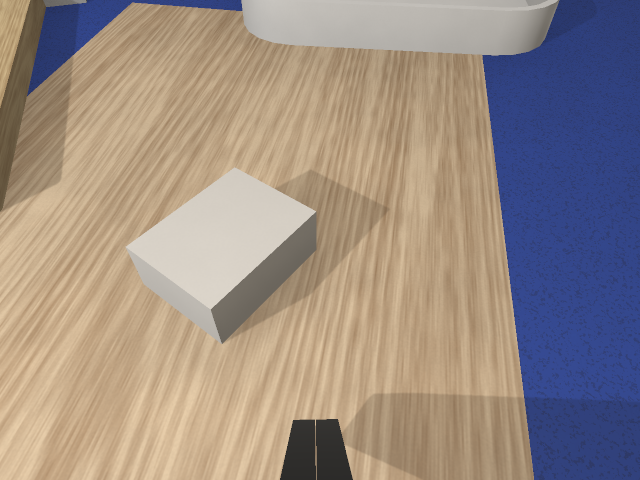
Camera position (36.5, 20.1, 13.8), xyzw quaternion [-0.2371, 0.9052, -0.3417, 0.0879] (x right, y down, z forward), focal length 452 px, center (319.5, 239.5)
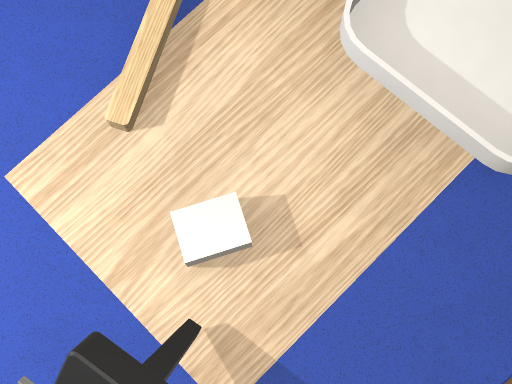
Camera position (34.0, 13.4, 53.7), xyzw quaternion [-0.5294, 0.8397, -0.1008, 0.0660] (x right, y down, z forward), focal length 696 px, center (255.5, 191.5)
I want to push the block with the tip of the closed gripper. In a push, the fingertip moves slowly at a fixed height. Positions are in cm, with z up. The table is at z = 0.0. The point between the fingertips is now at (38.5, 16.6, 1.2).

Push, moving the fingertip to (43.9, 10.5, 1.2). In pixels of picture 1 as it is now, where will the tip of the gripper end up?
(273, 222)

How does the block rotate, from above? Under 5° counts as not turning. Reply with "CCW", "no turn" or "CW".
CCW
